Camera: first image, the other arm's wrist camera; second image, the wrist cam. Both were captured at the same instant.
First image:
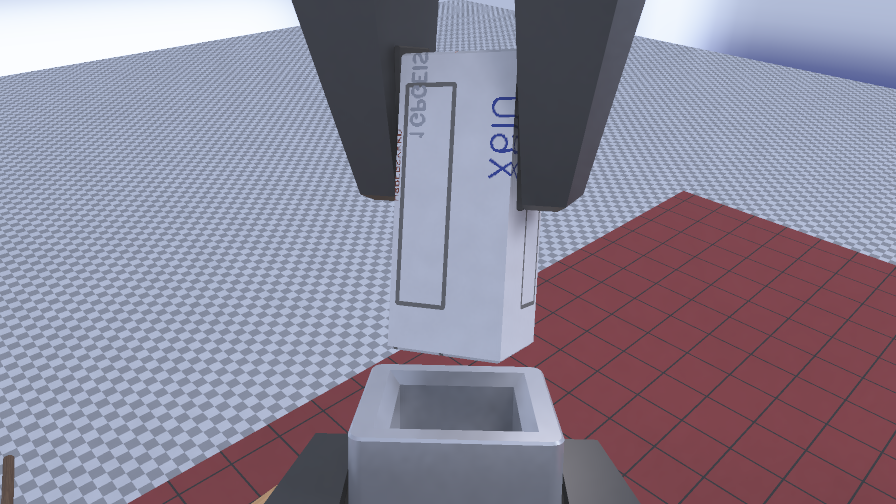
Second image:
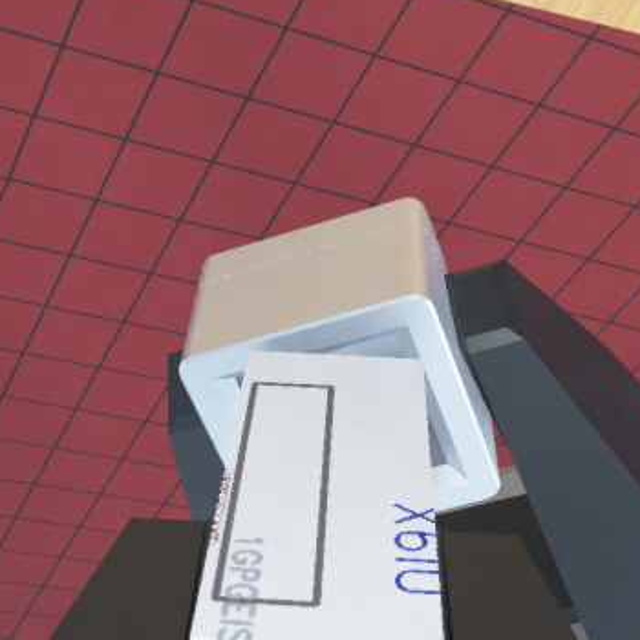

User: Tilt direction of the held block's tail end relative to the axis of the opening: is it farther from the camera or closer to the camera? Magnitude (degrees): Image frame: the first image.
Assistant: farther, 7°
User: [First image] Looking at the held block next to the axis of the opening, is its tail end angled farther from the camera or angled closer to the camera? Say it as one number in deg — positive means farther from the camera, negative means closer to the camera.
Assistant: 7
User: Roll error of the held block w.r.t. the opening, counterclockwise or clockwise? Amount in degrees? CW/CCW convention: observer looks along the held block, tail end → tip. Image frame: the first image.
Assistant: clockwise, 21°
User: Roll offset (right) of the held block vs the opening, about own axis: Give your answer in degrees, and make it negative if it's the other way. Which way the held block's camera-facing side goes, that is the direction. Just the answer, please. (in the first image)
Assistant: -21
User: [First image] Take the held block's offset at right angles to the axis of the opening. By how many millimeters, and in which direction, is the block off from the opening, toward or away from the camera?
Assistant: 5.9 mm away from the camera
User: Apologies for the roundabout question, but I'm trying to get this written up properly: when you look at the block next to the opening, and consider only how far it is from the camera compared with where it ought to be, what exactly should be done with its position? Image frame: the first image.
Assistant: Move it closer to the camera
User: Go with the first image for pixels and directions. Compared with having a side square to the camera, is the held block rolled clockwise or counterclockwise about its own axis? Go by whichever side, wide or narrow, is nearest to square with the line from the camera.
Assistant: clockwise
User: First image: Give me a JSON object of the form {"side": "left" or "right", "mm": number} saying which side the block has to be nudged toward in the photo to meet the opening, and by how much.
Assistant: {"side": "left", "mm": 1.0}
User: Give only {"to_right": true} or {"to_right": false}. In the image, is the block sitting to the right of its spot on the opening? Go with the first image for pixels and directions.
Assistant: {"to_right": true}
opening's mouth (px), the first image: (456, 397)
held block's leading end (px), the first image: (463, 346)
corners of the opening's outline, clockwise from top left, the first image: (400, 374), (514, 376), (524, 425), (387, 422)
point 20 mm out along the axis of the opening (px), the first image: (458, 278)
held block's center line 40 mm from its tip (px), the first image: (476, 110)
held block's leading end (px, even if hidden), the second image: (332, 428)
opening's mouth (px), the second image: (342, 431)
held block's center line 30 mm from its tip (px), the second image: (322, 601)
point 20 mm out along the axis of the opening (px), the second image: (338, 551)
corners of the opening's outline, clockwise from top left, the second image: (232, 387), (396, 343), (448, 474), (292, 513)
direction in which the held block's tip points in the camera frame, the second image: [0.06, -0.34, 0.94]
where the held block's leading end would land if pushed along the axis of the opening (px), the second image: (334, 392)
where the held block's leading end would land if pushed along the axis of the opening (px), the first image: (462, 384)
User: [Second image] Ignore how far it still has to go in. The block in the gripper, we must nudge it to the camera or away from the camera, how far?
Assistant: Away from the camera, 5.9 mm.
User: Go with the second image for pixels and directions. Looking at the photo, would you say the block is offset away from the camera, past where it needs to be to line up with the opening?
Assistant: No
